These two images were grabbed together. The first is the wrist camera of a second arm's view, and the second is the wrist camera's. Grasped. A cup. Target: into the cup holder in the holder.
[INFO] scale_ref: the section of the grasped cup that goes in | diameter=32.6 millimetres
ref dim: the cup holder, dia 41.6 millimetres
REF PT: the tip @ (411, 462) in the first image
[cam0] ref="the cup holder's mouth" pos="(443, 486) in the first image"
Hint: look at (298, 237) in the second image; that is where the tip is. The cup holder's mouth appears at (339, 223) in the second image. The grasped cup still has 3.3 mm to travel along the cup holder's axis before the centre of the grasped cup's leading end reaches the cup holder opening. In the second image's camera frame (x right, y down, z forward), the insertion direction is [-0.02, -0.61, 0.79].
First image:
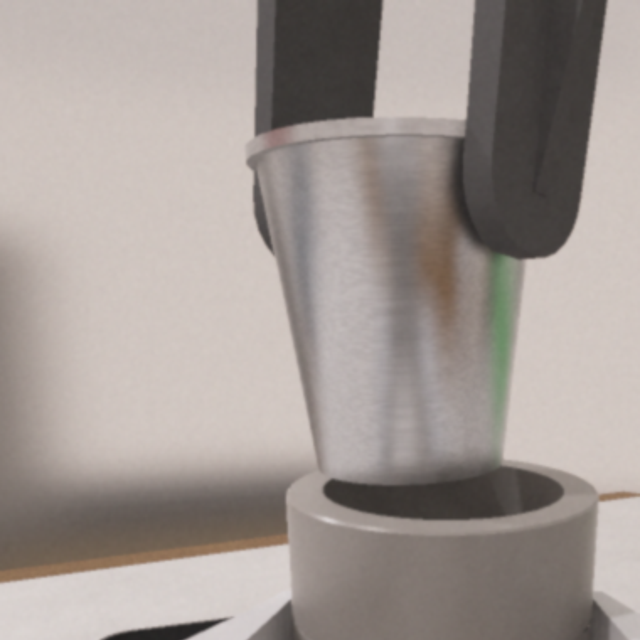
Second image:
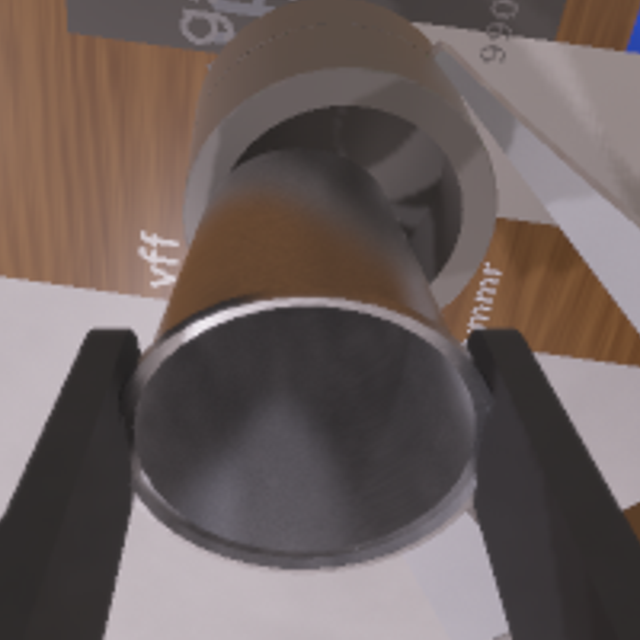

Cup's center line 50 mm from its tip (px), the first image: (398, 156)
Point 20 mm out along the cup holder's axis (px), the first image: (444, 369)
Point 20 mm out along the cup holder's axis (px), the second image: (349, 288)
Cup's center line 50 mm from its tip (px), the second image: (304, 452)
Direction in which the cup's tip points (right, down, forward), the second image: [0.00, -0.63, 0.77]
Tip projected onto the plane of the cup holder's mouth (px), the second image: (297, 228)
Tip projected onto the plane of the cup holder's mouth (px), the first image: (411, 480)
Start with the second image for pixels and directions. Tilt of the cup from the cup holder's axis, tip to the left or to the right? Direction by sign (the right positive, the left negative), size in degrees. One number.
1
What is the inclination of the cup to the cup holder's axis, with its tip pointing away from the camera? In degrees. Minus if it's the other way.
-1
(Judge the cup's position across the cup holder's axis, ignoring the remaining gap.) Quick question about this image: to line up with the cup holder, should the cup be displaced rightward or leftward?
It should be displaced rightward.
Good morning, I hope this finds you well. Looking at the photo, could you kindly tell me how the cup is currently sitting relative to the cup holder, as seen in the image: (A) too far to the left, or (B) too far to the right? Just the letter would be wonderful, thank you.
A
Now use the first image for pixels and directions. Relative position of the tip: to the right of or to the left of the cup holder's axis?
Left
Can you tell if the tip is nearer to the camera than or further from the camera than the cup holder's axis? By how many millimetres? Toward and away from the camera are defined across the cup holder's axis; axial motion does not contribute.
Further, 4.4 mm
